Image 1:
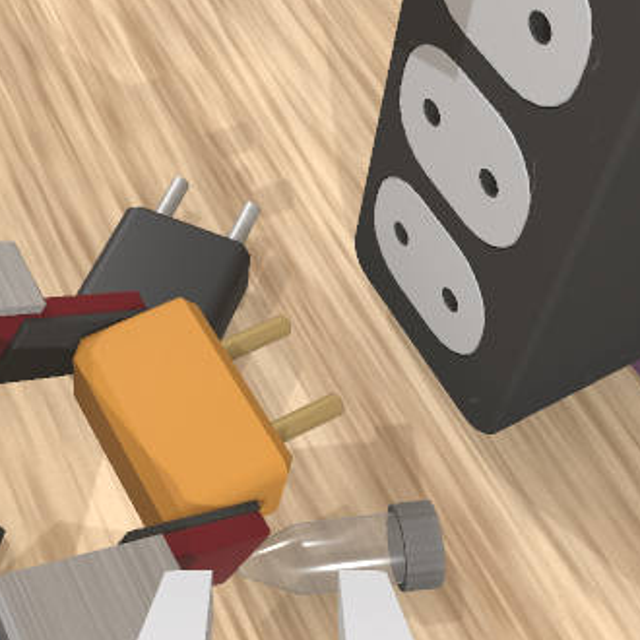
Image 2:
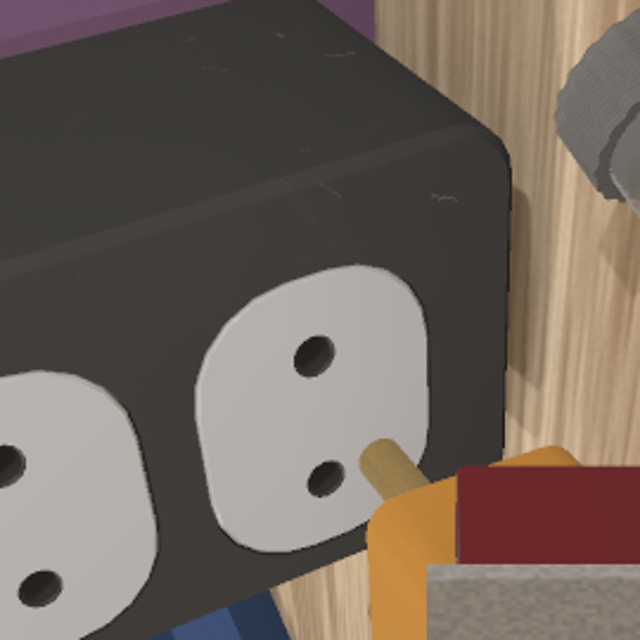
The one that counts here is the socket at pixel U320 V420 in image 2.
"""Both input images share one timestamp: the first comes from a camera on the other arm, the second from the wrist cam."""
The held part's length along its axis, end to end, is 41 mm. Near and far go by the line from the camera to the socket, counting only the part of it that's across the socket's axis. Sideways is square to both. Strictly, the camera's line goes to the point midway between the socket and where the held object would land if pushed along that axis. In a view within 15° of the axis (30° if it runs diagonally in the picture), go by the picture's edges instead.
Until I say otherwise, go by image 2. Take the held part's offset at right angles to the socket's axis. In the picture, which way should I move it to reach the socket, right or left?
right
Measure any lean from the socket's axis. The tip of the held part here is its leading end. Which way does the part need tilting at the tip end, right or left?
Left
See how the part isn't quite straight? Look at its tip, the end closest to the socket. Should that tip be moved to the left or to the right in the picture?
Left
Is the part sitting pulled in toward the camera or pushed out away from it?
Pulled in toward the camera, 18.2 mm.
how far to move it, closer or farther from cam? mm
farther, 18.2 mm
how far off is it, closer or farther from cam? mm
closer, 18.2 mm
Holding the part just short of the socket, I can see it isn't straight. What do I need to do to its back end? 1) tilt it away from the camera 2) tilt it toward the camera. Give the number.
1
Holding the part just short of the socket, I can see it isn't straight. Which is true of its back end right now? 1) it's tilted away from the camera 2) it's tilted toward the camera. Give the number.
2
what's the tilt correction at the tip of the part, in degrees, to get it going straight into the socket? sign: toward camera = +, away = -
+3.1°
